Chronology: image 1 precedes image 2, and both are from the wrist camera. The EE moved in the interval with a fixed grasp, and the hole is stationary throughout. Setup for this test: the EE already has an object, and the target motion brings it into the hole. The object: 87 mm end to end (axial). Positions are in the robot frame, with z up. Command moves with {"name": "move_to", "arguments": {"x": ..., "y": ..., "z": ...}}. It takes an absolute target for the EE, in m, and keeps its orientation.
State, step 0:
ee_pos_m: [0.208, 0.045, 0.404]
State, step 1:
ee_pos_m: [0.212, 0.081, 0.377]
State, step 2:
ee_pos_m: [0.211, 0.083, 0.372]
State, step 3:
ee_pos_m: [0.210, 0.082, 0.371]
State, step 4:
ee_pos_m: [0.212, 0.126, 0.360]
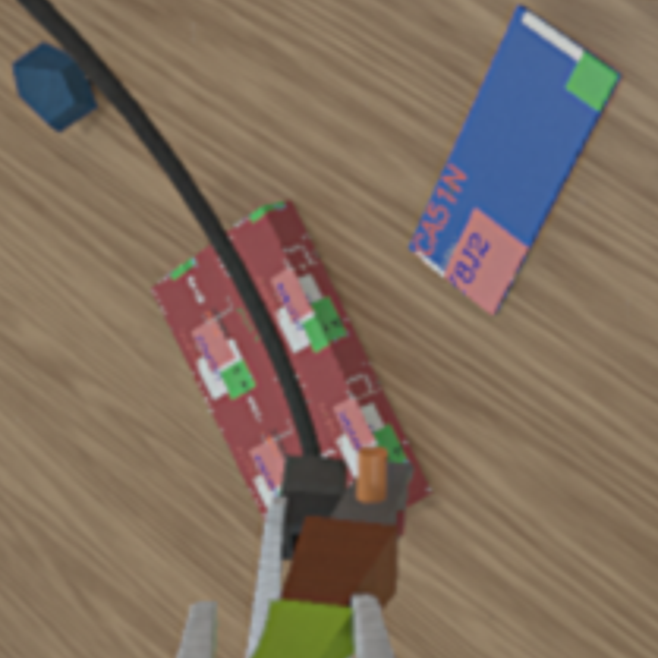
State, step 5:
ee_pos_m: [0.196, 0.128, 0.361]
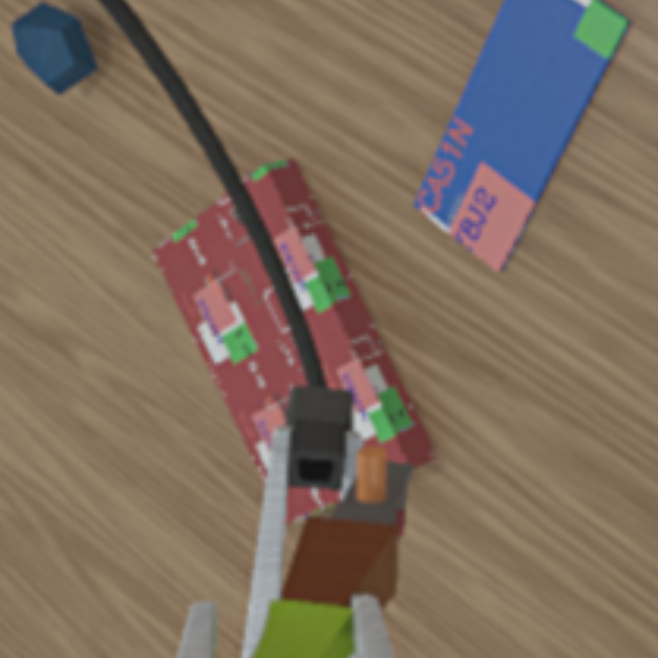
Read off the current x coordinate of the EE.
0.196 m
